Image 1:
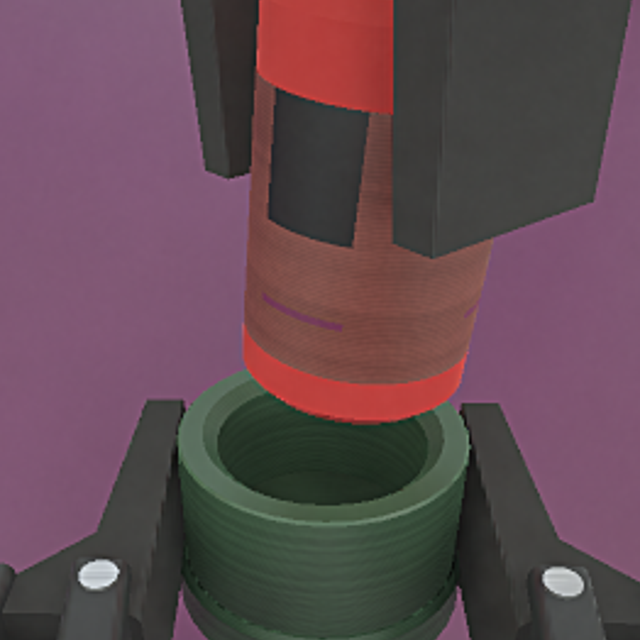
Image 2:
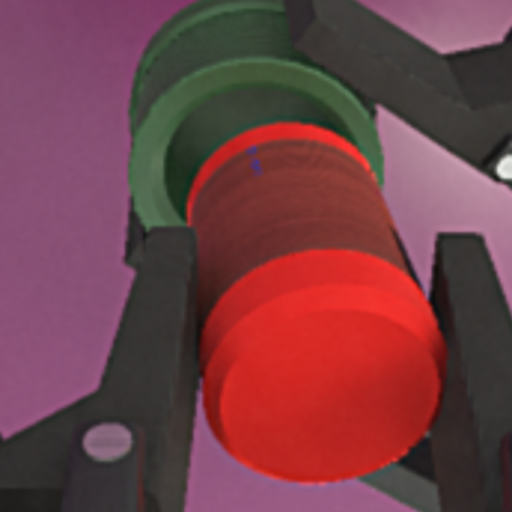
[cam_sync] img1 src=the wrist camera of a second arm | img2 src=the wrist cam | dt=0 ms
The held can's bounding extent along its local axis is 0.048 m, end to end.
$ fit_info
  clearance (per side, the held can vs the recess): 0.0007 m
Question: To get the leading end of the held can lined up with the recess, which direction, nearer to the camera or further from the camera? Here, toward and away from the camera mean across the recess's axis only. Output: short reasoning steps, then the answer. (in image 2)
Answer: Image 2: leading end at (282,206), recess at (256,179)
Image 1: leading end at (350,368), recess at (322,428)
Let g be the gap along the axis, d the offset away from image 2's camera, and s the offset to the right in image 2
s ≈ 3.8 mm
In image 2 it looks 4.4 mm out along the axis: 0.49 g + 0.87 d - 0.02 s = 4.4
In image 1 it looks 8.5 mm out along the axis: 0.82 g - 0.38 d - 0.42 s = 8.5
Solving: g = 11.7 mm, d = -1.4 mm
Answer: Further
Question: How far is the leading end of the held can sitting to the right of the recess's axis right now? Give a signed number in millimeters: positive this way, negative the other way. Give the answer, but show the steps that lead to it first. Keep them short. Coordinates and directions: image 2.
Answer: Leading end at (282,206), recess at (256,179)
Gap along the axis ≈ 11.6 mm
Pushed straight in, it lands at (279,170)
Its miss has a component of 22.7 px to the right
Scale that way ≈ 6.0 px/mm
Offset = 22.7 / 6.0 = 3.8 mm
Answer: 3.8
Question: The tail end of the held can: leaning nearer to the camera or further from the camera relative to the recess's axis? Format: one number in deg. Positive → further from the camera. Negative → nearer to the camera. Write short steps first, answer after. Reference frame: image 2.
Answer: If it were straight, the held can would be seen about 31° from end-on
It's seen about 29° from end-on
Its tail end leans 31 - 29 = 2° nearer to the camera, so its leading end points further from the camera
Answer: -2
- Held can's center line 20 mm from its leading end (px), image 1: (369,232)
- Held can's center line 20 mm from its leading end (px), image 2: (299,273)
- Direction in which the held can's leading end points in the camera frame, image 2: [-0.12, -0.52, 0.85]
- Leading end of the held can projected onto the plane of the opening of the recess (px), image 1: (346,436)
